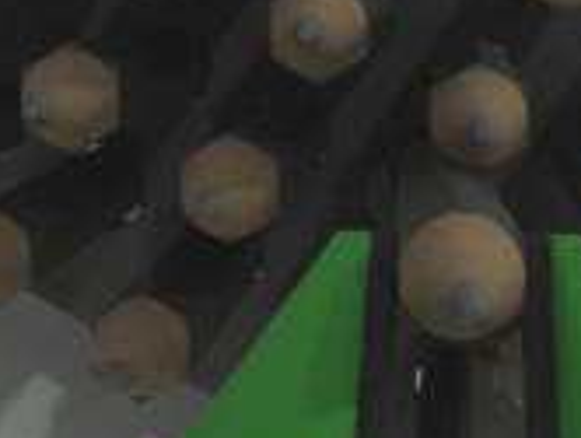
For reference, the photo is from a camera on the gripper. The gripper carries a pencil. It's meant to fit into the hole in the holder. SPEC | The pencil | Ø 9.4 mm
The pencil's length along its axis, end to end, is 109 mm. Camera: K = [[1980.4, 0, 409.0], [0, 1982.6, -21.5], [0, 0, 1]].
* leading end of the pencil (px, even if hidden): (431, 168)
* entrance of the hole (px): (406, 201)
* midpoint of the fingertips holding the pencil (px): (458, 257)
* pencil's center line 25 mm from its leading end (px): (437, 187)
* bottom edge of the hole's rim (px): (406, 245)
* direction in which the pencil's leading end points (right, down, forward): [-0.01, 0.02, 1.00]
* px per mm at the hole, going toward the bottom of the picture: 9.0
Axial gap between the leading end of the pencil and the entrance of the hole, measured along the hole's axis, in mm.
Hard to tell when looking along the axis: about 0 to 16 mm. A look from the side would settle it.
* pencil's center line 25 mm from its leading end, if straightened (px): (428, 193)
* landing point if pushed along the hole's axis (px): (431, 167)
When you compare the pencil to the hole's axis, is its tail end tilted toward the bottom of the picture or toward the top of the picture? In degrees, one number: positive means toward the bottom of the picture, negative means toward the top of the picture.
-1.3
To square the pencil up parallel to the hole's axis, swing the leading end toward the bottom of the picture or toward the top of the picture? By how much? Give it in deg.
up, 1.3°
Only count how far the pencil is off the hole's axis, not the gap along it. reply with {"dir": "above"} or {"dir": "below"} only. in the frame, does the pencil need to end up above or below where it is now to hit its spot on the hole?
{"dir": "below"}
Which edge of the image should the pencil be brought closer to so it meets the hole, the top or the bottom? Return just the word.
bottom
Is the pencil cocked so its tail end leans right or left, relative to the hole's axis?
right
